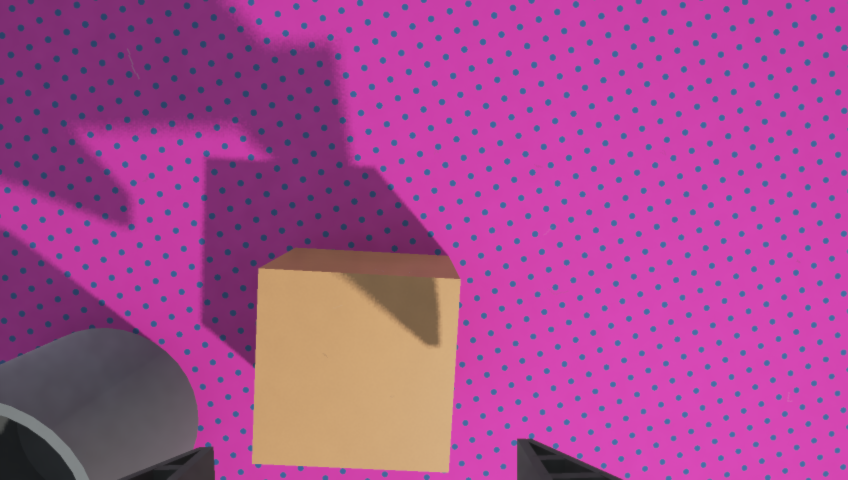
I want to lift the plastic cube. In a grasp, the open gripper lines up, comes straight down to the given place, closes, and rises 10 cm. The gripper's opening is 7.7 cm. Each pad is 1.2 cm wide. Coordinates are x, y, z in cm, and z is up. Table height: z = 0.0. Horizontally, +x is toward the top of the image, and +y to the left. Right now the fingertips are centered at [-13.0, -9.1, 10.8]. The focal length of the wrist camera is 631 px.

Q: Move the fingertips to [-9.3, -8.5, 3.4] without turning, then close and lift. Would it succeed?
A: Yes
